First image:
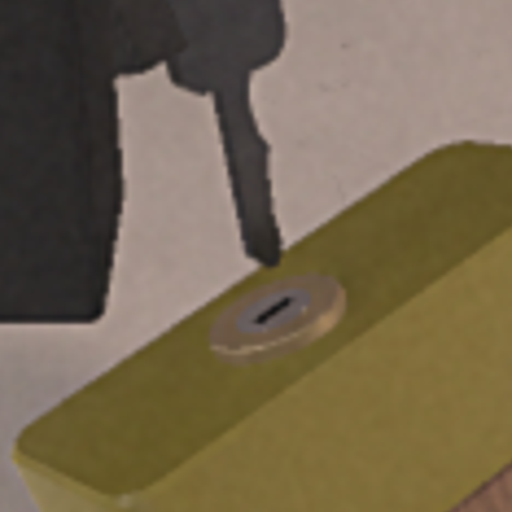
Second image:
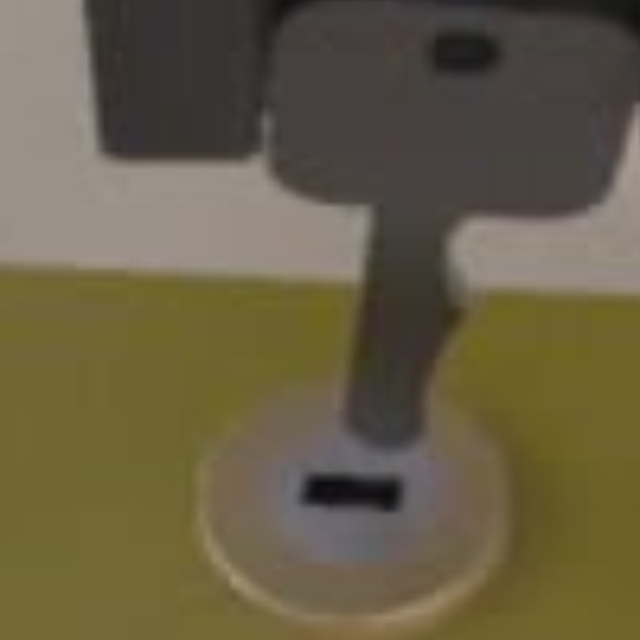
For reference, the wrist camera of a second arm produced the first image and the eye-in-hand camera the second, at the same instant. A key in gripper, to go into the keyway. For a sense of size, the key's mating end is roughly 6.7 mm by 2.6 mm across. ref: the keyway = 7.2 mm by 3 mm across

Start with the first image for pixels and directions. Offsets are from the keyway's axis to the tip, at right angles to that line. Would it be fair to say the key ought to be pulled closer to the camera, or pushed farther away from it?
pulled
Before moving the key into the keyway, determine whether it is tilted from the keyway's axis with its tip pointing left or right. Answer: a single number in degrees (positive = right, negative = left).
-11
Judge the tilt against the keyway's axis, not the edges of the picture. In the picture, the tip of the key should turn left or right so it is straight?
right
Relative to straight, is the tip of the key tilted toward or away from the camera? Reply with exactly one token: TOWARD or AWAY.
AWAY
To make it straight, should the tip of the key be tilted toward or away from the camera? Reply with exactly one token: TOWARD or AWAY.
TOWARD
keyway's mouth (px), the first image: (273, 310)
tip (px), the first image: (269, 264)
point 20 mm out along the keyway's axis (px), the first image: (224, 199)
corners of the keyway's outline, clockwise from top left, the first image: (251, 321), (285, 297), (296, 300), (261, 324)
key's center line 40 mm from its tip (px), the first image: (222, 23)
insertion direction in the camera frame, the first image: [0.37, 0.82, 0.44]
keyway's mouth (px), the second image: (352, 492)
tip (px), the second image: (388, 434)
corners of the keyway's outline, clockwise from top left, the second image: (304, 472), (403, 478), (400, 512), (300, 506)
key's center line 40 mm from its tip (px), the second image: (449, 105)
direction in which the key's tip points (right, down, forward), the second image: [-0.08, 0.51, 0.85]
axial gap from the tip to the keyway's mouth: 7 mm
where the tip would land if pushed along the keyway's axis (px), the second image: (389, 492)
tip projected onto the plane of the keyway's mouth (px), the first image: (285, 301)
